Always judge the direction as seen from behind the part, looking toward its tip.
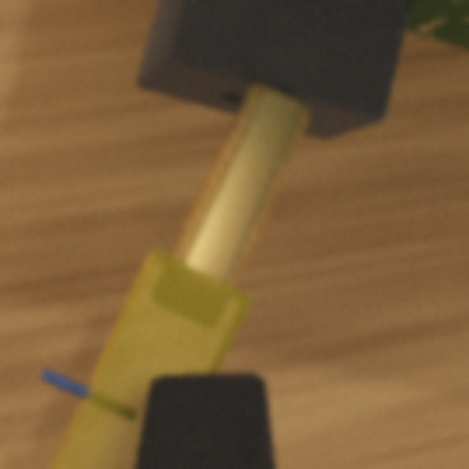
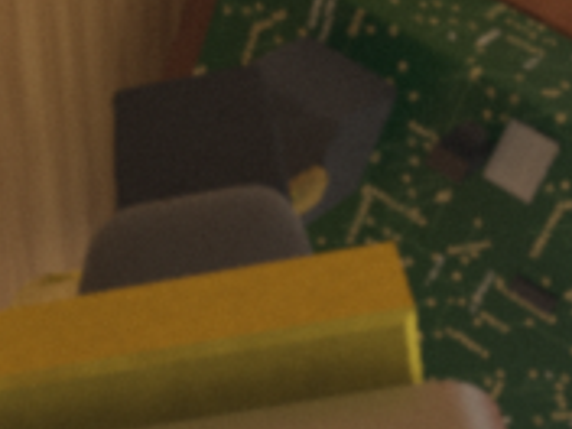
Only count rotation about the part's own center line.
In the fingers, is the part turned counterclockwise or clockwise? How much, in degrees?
25.0° clockwise
